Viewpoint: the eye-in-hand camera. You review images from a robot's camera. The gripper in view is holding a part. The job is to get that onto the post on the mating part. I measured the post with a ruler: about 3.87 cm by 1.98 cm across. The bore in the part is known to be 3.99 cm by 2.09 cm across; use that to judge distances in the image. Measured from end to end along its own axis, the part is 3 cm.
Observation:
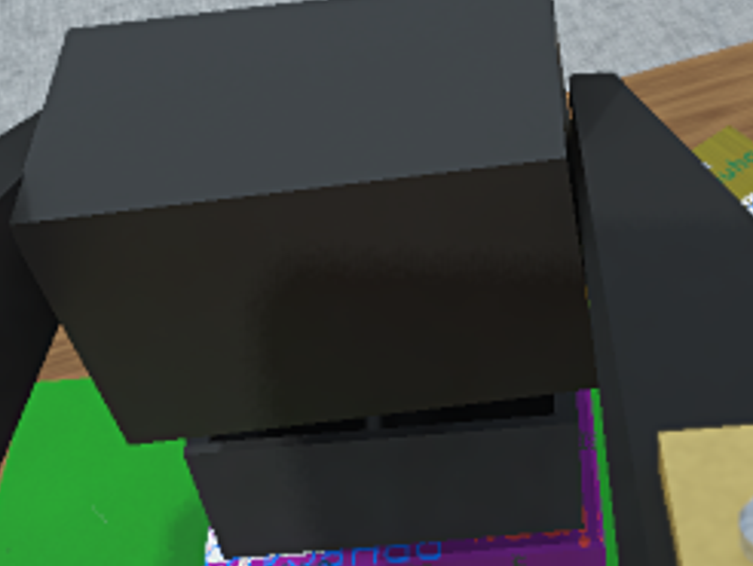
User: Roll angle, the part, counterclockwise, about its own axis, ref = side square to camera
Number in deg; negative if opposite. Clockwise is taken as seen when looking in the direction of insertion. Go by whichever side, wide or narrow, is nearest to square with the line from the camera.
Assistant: -15

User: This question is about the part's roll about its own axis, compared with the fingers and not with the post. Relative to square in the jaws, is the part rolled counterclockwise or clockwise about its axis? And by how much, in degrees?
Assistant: 0°

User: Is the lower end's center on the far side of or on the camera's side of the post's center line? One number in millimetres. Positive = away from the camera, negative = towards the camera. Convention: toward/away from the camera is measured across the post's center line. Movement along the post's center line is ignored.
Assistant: -2.6

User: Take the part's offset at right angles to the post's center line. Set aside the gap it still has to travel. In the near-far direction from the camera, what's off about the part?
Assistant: It's too near the camera.

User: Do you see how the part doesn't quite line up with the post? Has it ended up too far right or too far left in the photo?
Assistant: It's ended up too far left.

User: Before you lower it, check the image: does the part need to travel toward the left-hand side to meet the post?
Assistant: No

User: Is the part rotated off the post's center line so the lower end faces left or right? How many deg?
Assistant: Right, 4°

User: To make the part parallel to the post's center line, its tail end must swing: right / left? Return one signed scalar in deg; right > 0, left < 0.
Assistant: 4

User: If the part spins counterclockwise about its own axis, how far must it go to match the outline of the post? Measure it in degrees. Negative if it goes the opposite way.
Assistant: 0
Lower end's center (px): [370, 316]
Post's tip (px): [385, 358]
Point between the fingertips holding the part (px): [339, 135]
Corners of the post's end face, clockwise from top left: [207, 300], [566, 273], [579, 422], [183, 454]
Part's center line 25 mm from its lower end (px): [311, 129]
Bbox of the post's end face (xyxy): [183, 273, 579, 454]
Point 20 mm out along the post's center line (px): [359, 226]
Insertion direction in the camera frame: [0.01, 0.73, 0.69]
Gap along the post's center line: 10.1 mm
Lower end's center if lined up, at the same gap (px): [373, 295]
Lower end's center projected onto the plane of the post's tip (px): [383, 379]
